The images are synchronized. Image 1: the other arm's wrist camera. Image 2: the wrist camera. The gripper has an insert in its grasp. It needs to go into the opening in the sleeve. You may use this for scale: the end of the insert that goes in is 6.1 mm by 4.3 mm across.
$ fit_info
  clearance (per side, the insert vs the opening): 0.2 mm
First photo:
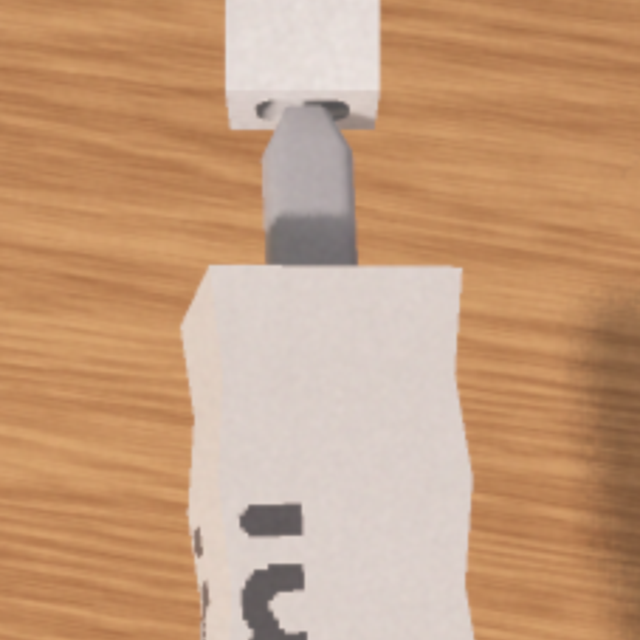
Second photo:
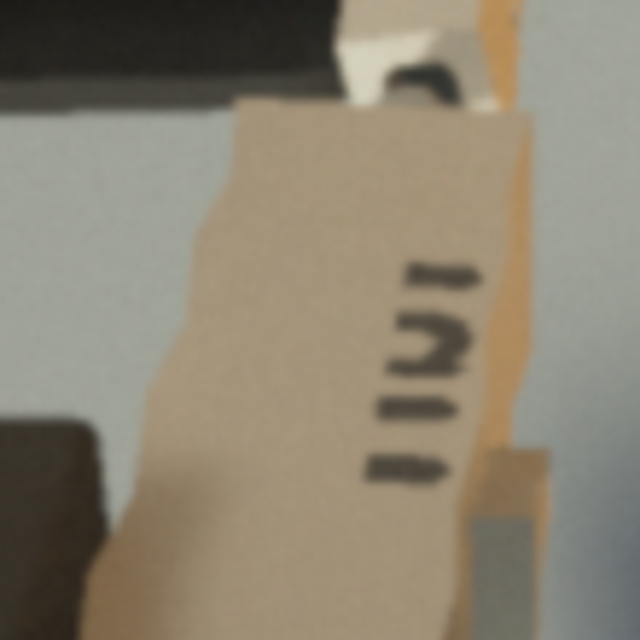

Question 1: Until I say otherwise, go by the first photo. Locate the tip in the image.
(304, 111)
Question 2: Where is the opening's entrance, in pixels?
(302, 110)
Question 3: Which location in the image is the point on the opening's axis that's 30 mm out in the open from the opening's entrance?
(302, 541)
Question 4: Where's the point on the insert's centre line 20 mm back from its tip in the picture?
(317, 397)
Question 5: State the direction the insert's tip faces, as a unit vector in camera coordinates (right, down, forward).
[-0.04, -1.00, 0.06]
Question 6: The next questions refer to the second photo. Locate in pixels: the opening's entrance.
(425, 107)
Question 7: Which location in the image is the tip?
(414, 108)
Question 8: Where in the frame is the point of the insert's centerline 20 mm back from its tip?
(373, 296)
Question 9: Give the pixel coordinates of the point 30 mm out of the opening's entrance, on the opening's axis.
(391, 418)
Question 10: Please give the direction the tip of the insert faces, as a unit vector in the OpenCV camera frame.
[0.00, -0.55, 0.83]
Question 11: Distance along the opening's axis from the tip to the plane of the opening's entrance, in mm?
0.2 mm
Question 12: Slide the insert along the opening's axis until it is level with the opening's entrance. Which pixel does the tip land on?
(415, 106)
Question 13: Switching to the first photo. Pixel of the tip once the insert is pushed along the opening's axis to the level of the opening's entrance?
(304, 108)
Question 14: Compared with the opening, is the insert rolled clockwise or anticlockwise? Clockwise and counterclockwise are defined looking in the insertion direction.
Clockwise
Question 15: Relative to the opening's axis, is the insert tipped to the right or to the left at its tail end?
Right
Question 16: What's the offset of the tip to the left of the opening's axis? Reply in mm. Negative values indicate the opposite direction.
-0.2
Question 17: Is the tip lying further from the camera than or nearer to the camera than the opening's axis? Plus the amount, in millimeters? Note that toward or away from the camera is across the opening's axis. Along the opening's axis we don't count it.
0.6 mm nearer
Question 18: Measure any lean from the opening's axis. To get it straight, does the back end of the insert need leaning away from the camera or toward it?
Away from the camera
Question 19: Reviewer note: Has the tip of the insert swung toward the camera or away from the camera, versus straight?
The tip has swung 2° away from the camera.
